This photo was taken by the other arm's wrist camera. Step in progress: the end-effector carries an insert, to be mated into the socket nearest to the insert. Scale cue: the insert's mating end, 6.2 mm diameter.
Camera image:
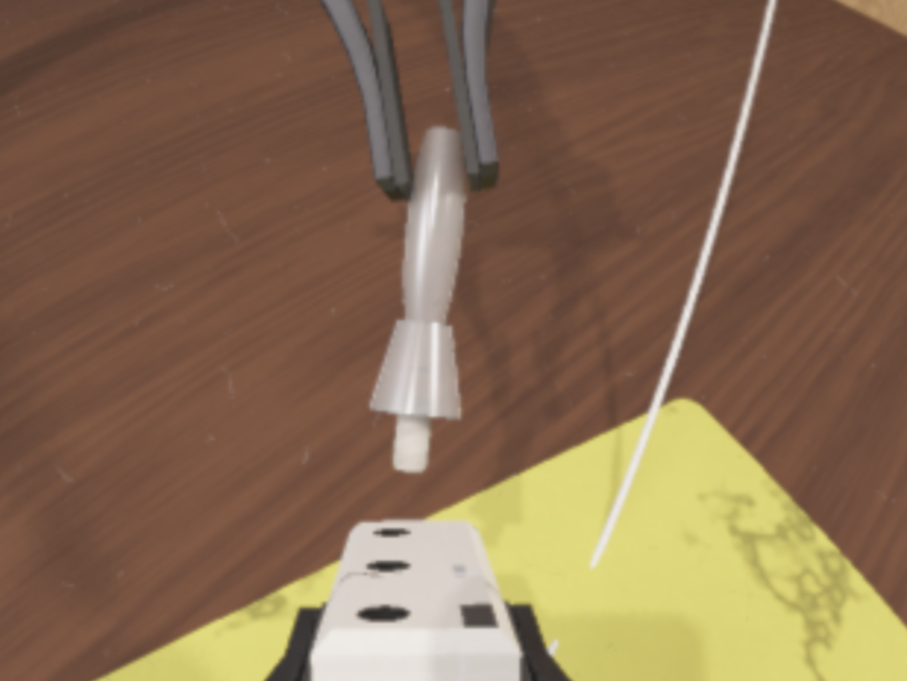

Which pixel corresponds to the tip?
[409, 469]
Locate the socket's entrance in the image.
[392, 532]
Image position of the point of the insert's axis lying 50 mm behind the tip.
[436, 205]
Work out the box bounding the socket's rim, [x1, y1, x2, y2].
[372, 528, 411, 536]
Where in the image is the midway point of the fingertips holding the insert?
[440, 189]
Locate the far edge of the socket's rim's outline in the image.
[392, 528]
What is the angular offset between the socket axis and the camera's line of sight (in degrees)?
77.2°
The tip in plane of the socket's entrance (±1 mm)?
no
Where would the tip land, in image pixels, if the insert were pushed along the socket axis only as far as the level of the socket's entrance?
[409, 524]
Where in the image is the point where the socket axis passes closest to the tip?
[390, 475]
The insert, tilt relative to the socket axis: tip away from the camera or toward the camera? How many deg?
toward, 1.9°
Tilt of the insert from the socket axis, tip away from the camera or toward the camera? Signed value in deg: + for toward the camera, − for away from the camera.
+1.9
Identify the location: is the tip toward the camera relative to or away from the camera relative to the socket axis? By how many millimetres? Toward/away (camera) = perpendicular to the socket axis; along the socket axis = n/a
Can't tell exactly from this view: probably between 1 mm toward and 10 mm away. I'd look again from closer, or from another side.
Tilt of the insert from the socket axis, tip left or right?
left
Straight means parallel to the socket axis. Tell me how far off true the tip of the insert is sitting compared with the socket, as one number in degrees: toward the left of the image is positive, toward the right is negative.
6.7°
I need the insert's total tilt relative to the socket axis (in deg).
7.0°
